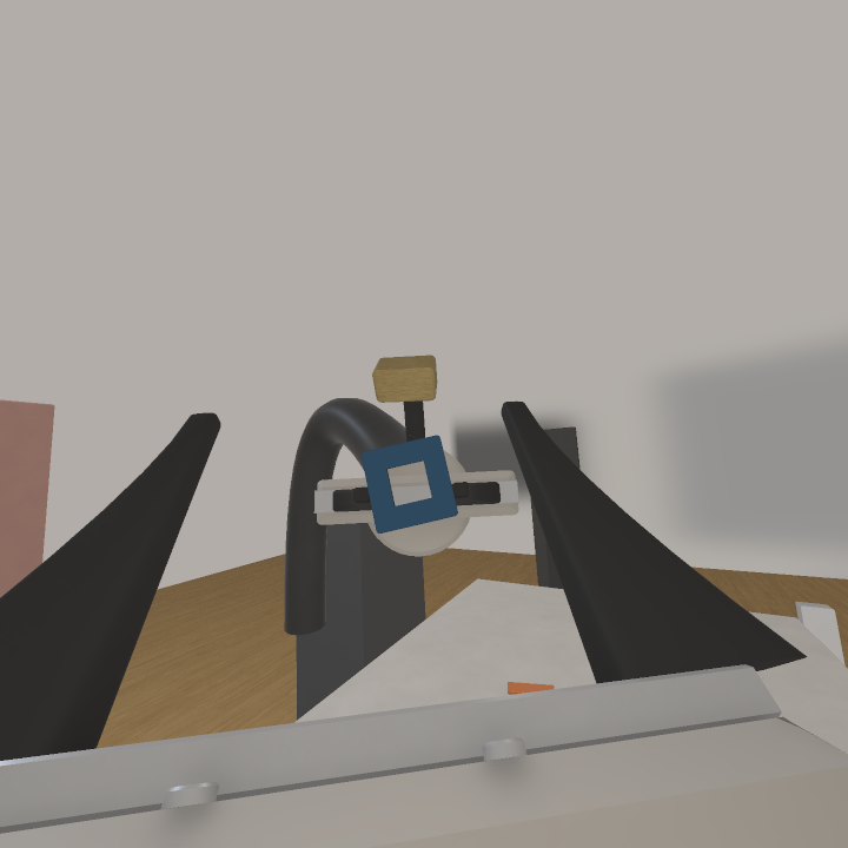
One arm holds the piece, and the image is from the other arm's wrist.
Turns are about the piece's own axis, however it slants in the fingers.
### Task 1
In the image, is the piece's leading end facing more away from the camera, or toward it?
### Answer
toward
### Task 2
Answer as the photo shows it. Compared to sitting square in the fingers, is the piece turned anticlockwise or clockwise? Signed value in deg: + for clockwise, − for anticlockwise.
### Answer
-10
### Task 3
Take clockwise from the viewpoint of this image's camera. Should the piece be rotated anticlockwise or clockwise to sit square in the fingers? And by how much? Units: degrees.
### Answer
clockwise, 10°
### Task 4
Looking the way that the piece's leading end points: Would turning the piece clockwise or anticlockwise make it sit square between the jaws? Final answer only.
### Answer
anticlockwise
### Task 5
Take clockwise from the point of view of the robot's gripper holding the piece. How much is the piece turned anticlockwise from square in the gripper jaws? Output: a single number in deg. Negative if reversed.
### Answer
-10
